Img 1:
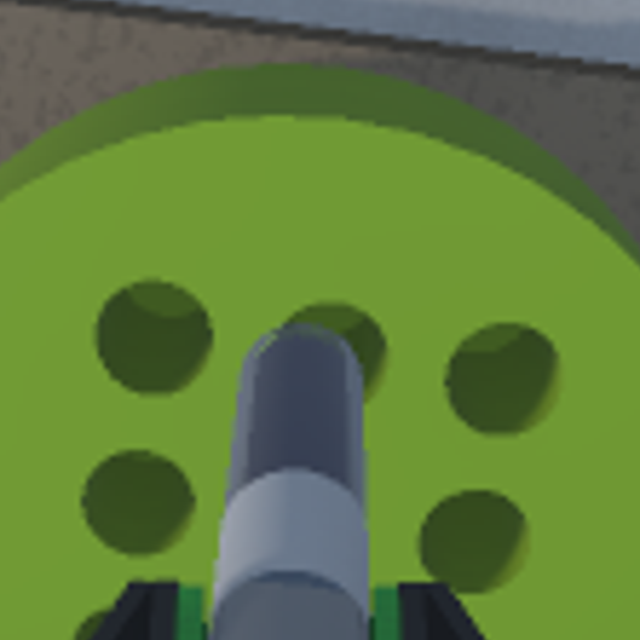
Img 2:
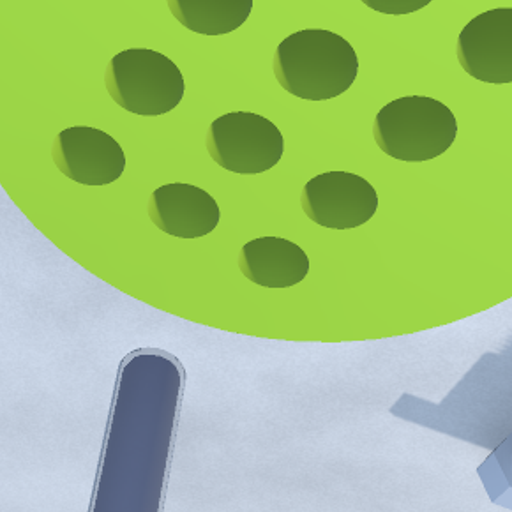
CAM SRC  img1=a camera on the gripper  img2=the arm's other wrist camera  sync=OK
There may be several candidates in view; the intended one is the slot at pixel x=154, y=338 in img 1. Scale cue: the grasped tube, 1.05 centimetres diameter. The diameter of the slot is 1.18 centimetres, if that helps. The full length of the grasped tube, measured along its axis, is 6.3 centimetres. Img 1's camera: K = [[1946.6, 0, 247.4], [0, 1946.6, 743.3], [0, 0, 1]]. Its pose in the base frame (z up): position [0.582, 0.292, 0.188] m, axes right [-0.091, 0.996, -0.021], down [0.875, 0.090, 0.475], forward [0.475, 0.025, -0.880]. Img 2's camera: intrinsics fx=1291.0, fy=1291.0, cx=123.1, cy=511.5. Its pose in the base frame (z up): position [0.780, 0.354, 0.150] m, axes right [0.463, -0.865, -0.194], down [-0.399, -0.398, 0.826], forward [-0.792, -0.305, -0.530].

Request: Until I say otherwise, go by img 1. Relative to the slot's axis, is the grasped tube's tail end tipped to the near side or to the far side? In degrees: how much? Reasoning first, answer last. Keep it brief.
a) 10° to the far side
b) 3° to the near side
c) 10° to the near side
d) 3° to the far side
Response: If it were straight, the grasped tube would be seen about 18° from end-on
It's seen about 21° from end-on
Its tail end leans 21 - 18 = 3° to the far side, so its leading end points to the near side
So: d
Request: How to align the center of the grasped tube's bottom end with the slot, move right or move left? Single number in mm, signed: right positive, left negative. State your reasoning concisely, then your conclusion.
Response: Leading end at [301, 378], slot at [154, 338]
Gap along the axis ≈ 26.7 mm
Pushed straight in, it lands at [300, 294]
Its miss has a component of 140.5 px right
Scale that way ≈ 10.14 px/mm
Offset = 140.5 / 10.14 = 13.9 mm
So: -13.9
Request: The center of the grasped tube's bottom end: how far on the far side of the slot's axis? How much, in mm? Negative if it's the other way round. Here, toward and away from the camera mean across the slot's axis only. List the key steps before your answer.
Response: Img 1: leading end at [301, 378], slot at [154, 338]
Img 2: leading end at [153, 368], slot at [273, 263]
Let g be the gap along the axis, d the offset away from img 1's camera, and s the offset to the right in img 1
s ≈ 13.9 mm
In img 1 it looks 0.4 mm out along the axis: 0.29 g + 0.95 d - 0.11 s = 0.4
In img 2 it looks 18.6 mm out along the axis: 0.72 g - 0.62 d - 0.32 s = 18.6
Solving: g = 26.7 mm, d = -6.1 mm
So: -6.1
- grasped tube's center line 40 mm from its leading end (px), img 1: [291, 591]
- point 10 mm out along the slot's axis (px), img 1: [147, 369]
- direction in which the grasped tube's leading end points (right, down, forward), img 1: [0.04, -0.52, 0.85]
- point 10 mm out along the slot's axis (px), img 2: [264, 308]
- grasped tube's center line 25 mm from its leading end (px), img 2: [128, 499]
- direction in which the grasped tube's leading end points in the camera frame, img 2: [0.16, -0.81, 0.57]
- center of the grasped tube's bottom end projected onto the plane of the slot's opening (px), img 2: [182, 243]
